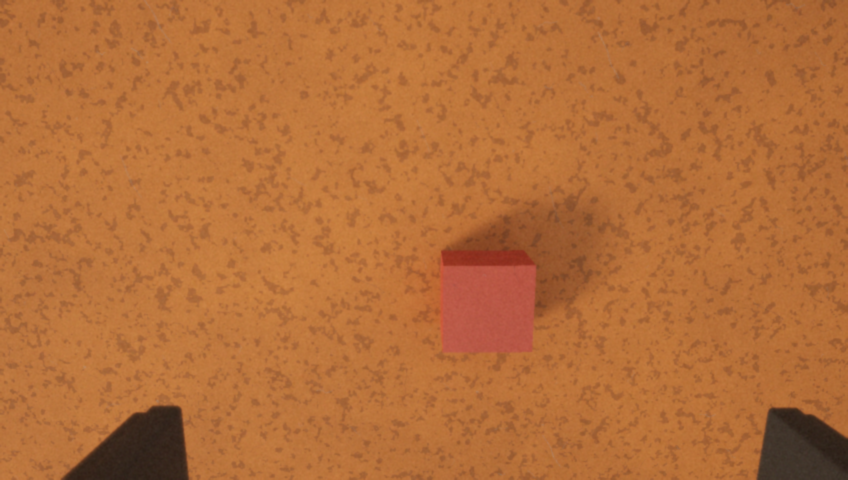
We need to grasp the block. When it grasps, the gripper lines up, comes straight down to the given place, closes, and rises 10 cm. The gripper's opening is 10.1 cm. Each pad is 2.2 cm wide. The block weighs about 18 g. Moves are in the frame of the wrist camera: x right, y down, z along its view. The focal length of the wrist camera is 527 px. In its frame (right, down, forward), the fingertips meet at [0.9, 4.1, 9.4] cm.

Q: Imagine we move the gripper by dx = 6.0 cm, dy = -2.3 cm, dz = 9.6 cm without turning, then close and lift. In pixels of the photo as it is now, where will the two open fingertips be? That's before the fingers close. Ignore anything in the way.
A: [475, 289] and [754, 291]

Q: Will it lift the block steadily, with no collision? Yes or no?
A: No

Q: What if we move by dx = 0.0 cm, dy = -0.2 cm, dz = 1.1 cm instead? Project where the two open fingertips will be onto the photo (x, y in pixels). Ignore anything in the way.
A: [214, 433] and [720, 434]

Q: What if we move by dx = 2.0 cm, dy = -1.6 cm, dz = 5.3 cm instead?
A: [345, 326] and [706, 328]
